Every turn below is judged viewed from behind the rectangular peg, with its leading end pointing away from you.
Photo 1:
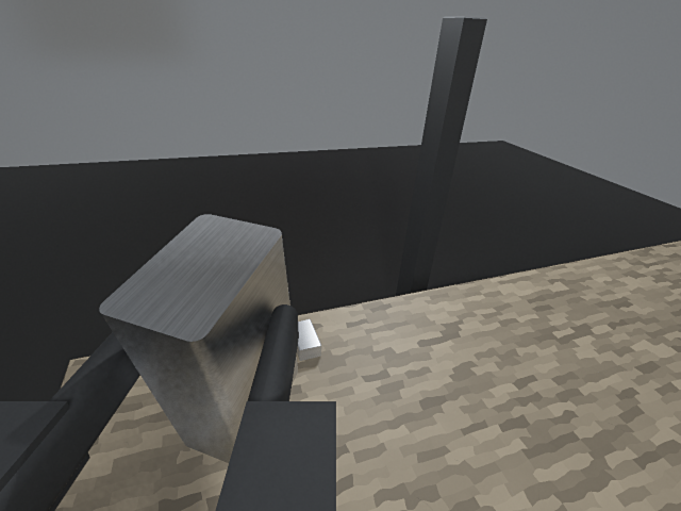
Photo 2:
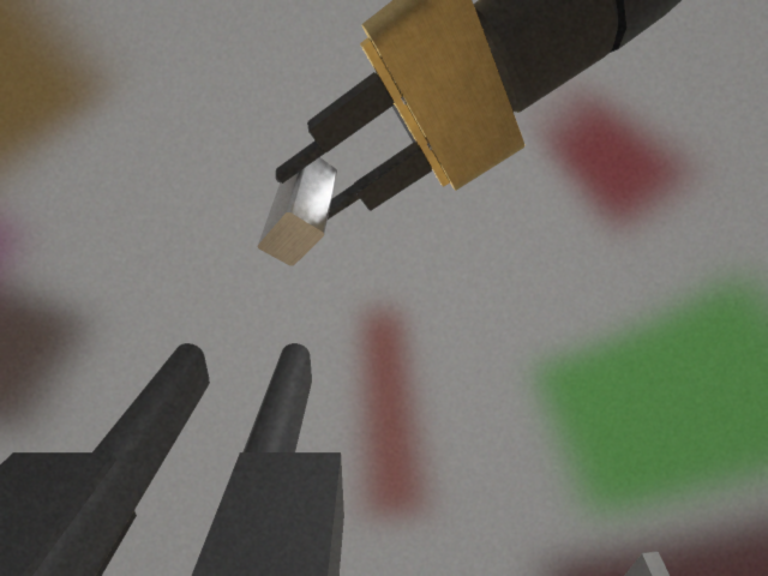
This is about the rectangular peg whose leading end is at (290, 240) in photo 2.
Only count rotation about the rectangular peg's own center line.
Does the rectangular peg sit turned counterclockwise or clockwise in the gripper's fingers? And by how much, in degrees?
clockwise, 19°
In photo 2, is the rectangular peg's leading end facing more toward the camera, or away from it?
toward
